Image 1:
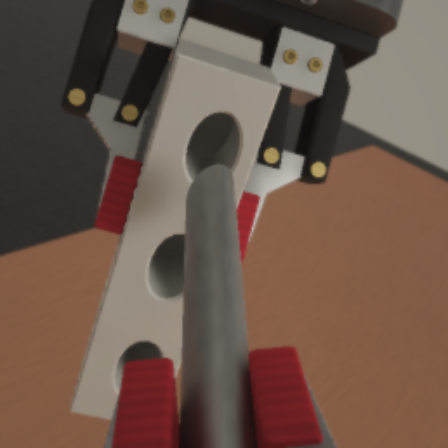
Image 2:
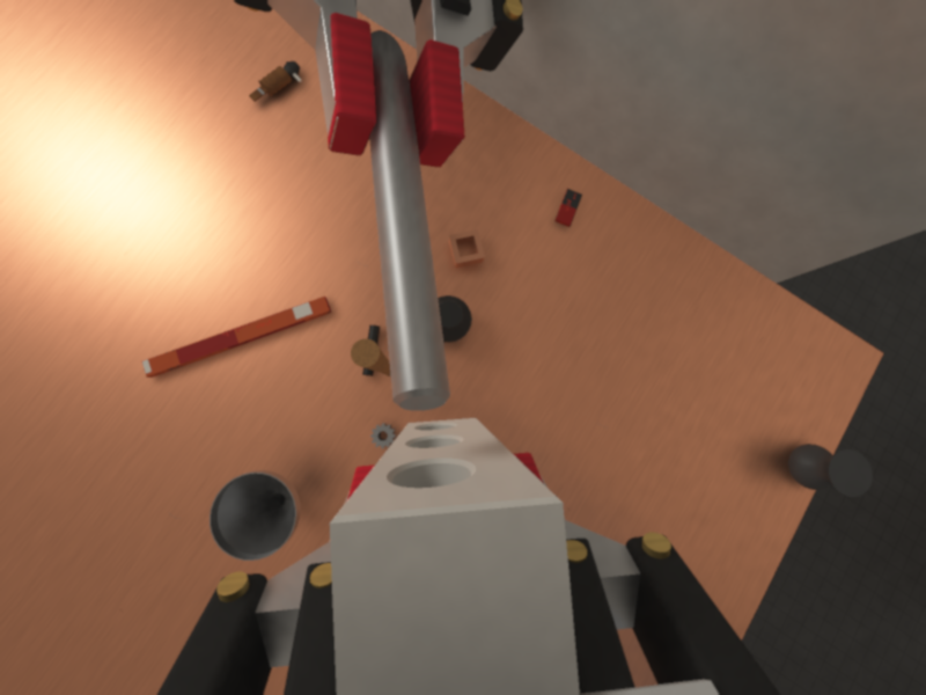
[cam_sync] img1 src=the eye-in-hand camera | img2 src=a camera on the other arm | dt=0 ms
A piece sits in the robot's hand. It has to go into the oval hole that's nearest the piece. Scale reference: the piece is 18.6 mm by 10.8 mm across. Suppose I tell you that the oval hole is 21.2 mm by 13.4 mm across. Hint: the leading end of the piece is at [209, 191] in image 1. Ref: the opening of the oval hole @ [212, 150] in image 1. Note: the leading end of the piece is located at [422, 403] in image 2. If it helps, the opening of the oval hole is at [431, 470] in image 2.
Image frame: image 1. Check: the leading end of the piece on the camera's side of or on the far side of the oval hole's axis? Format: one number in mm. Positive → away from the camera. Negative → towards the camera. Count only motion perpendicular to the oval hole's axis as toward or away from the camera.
7.1
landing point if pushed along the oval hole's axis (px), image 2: [426, 463]
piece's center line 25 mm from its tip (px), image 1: [211, 257]
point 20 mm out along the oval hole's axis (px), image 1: [215, 177]
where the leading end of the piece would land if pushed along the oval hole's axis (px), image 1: [208, 176]
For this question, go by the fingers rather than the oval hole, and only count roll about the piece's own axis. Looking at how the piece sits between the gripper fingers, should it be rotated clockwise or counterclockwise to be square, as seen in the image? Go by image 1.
Counterclockwise
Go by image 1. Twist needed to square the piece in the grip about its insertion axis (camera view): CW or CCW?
CCW
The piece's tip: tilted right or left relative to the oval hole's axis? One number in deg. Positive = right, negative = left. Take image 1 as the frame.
1
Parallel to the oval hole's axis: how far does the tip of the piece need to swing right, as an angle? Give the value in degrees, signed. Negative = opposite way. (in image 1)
-1
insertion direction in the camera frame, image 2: [0.07, 0.99, -0.08]
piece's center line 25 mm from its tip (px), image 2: [409, 285]
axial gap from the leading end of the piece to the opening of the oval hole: 11.1 mm
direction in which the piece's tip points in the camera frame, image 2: [0.14, 0.95, -0.29]
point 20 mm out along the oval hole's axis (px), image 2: [424, 354]
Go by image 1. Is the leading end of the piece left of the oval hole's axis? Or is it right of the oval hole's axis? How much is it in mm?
1.7 mm left
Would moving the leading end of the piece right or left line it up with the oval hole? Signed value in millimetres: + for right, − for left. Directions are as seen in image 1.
1.7
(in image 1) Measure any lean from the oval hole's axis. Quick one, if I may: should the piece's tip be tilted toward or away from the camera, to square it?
Away
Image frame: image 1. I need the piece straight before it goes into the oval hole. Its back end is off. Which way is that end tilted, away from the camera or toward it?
Away from the camera.
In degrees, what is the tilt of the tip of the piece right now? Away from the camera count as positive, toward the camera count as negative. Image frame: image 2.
-12°
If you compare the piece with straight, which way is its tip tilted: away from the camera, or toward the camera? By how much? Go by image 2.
Toward the camera, 12 degrees
